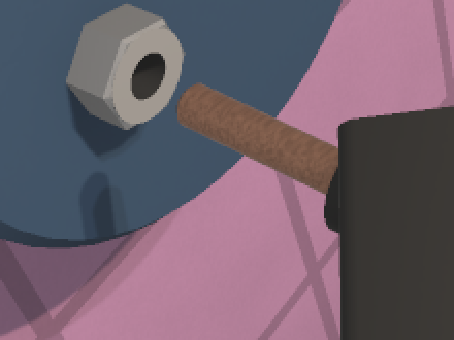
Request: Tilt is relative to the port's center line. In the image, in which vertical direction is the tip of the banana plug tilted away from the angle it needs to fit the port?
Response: Up
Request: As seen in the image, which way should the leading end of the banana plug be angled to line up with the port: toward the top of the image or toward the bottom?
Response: bottom
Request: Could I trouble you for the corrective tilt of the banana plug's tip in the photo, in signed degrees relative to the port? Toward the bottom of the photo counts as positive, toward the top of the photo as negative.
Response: +2°
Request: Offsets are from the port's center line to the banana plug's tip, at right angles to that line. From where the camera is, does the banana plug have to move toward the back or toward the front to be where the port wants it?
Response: back
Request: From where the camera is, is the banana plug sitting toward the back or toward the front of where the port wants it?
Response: front
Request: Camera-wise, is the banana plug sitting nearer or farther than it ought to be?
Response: nearer
